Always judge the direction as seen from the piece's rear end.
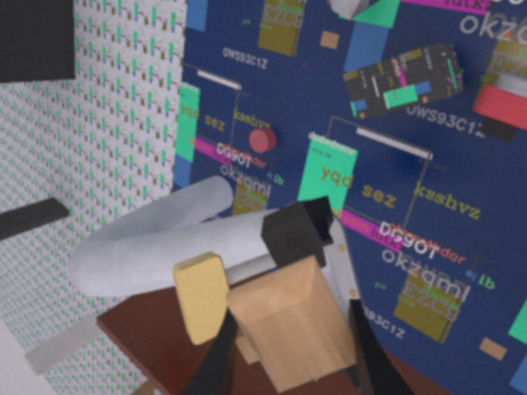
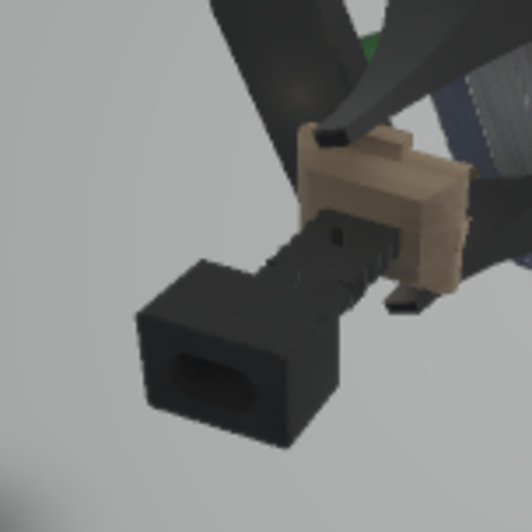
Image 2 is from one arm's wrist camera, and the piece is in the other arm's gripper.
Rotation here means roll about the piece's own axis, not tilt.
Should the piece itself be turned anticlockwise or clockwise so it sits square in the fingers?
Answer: clockwise
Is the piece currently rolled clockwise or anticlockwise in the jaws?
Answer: anticlockwise
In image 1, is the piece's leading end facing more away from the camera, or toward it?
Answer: away
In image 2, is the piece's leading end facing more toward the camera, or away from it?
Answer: toward
